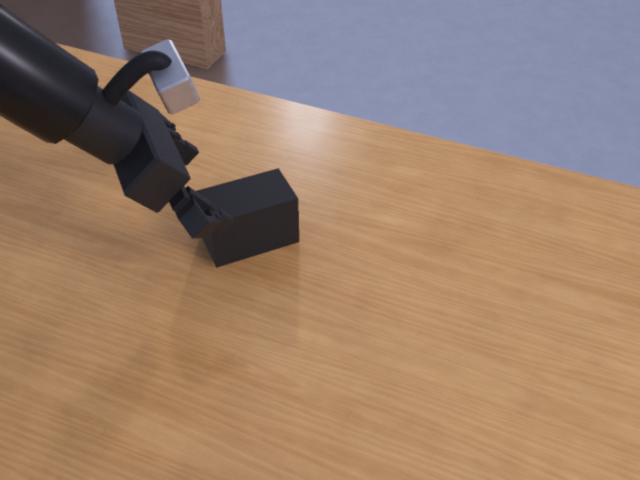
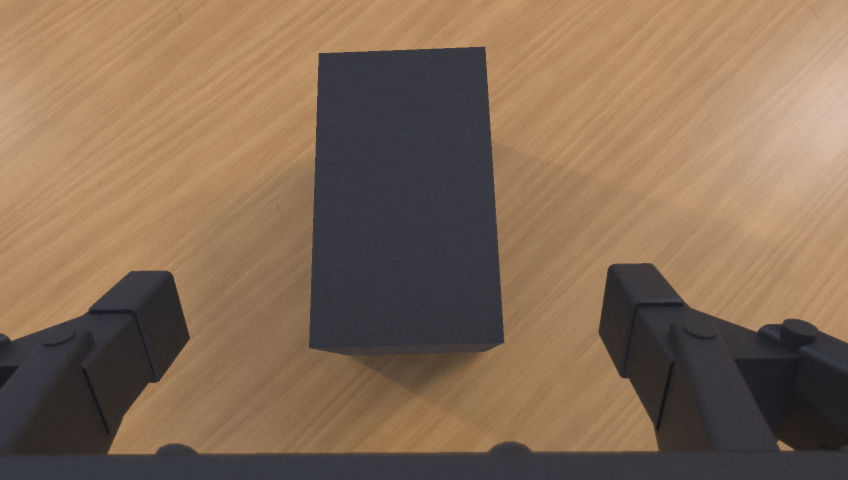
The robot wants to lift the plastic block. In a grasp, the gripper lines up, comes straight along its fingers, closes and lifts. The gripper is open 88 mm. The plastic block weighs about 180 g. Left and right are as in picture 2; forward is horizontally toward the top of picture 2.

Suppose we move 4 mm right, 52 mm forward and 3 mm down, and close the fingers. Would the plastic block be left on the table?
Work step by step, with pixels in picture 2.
Open fingertips: (230, 92) and (595, 83)
Their height above the table: 66 mm
Way in: clear.
Between the pads: nothing. They close 11 mm short of it.
Answer: Yes

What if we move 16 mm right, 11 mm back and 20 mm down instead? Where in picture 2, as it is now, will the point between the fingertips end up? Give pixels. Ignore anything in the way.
(461, 359)

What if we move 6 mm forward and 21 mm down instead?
(398, 292)

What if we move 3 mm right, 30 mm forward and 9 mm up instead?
(401, 152)

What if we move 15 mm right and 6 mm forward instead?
(459, 274)
